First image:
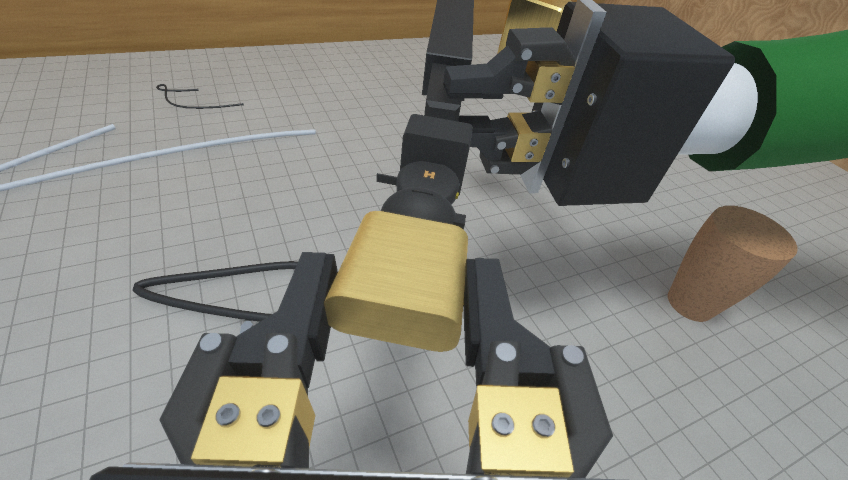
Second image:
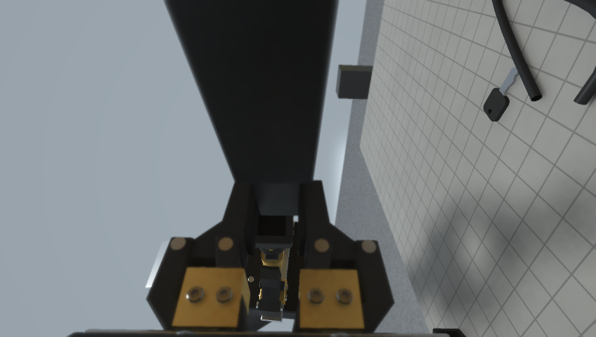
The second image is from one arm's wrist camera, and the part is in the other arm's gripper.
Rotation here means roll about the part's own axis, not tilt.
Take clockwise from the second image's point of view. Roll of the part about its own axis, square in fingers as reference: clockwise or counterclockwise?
Counterclockwise

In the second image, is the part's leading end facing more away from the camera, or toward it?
Toward
